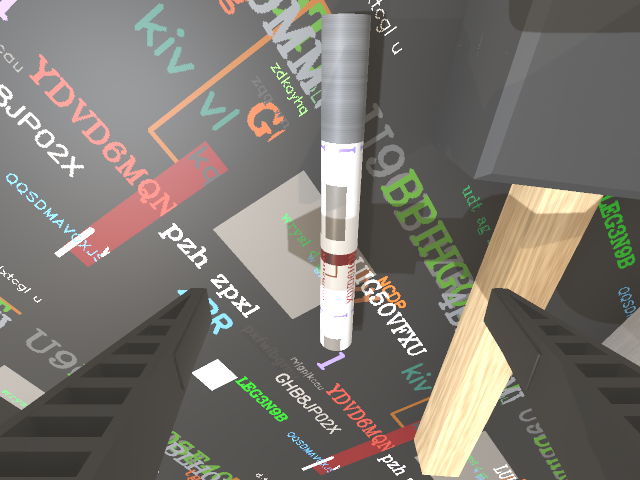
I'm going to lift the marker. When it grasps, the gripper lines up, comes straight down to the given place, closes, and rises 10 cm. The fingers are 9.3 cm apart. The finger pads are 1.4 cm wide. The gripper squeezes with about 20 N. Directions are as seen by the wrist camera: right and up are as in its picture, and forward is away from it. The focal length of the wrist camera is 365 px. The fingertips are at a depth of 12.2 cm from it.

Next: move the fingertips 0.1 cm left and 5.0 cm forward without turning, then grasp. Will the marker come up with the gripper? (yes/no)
yes
